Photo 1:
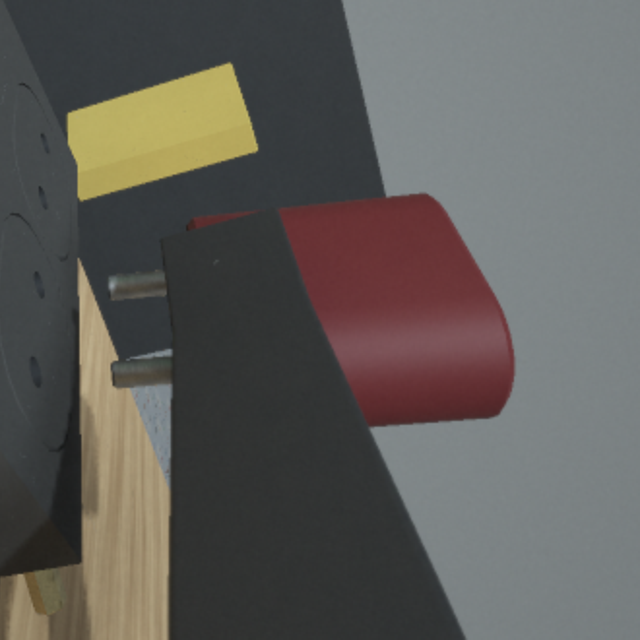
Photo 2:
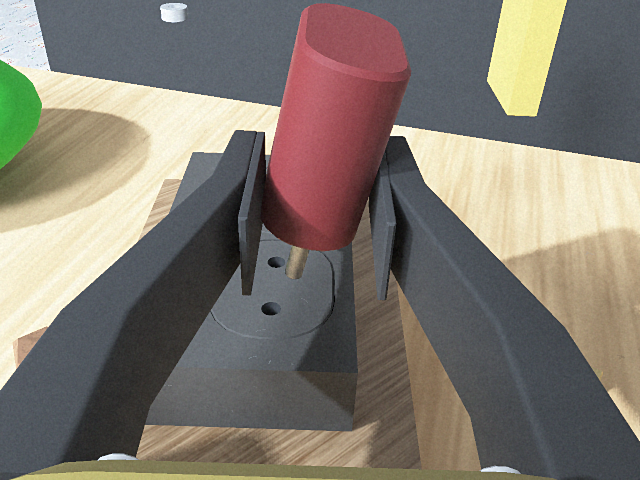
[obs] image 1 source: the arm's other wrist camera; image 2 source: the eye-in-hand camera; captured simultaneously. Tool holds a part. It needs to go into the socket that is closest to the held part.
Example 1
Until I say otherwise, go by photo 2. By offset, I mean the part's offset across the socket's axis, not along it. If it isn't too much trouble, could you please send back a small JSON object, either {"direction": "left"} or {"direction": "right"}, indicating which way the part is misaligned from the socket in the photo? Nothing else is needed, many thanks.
{"direction": "right"}
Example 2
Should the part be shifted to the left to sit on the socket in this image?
Yes
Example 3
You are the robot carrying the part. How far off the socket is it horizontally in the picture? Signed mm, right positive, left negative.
+5.5 mm
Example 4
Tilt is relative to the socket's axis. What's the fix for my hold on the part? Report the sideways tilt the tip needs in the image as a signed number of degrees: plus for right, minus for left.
12°
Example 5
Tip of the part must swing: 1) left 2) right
2
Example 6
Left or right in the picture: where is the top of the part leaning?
Right
